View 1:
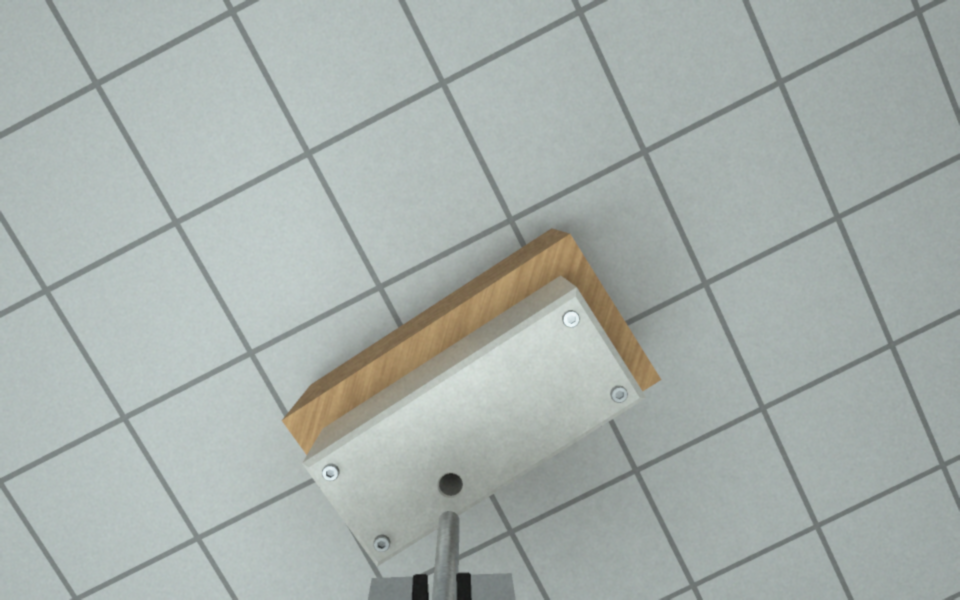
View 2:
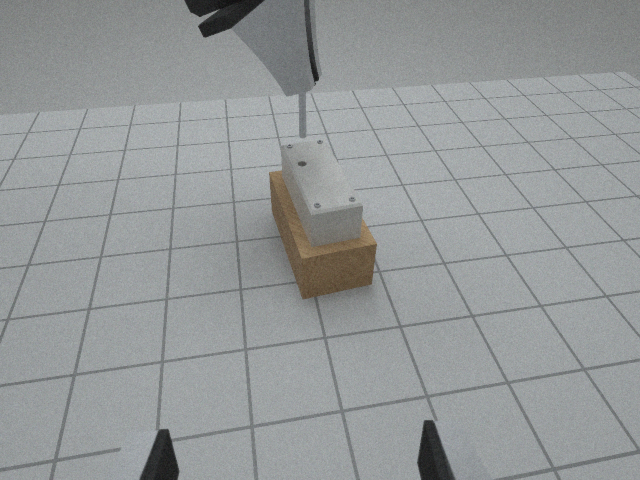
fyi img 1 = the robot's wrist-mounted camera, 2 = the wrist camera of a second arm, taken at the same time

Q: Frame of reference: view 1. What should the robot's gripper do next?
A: Move the gripped dowel 1 mm away from the viewer. Then guide it straight in.
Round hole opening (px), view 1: (450, 485)
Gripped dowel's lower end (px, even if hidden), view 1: (449, 519)
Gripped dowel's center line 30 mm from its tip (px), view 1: (445, 595)
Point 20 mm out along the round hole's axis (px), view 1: (449, 521)
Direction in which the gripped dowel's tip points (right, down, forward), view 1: [-0.02, -0.14, 0.99]
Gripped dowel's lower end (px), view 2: (302, 137)
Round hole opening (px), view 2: (302, 163)
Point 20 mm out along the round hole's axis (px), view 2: (301, 138)
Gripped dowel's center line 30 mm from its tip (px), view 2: (302, 94)
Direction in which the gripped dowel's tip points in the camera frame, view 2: [-0.02, 0.75, 0.66]
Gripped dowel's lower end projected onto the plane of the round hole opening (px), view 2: (303, 163)
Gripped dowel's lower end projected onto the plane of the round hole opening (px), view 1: (450, 482)
